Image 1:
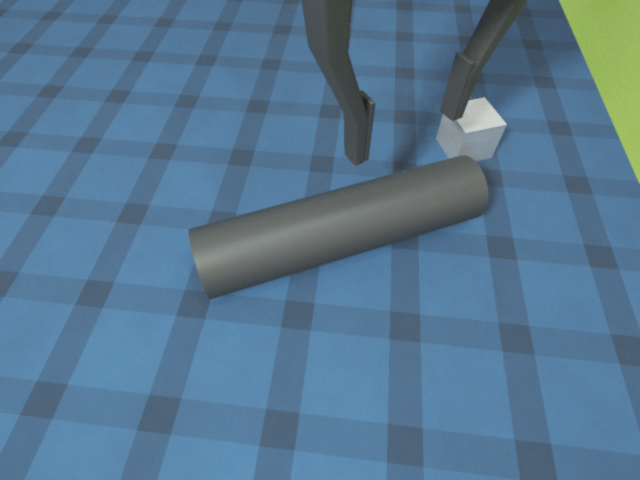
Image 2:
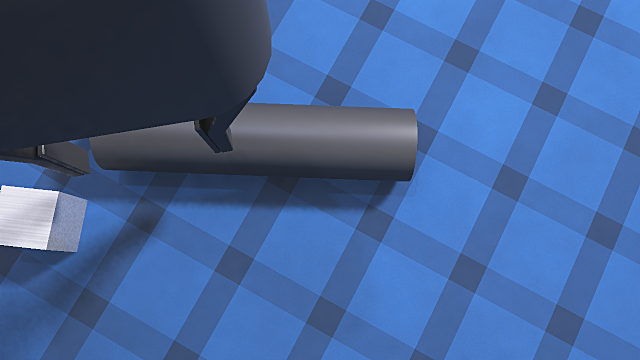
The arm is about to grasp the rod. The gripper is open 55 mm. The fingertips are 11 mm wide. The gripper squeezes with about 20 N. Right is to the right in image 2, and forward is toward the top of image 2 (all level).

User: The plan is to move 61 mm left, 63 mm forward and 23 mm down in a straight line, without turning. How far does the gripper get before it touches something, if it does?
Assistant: All the way
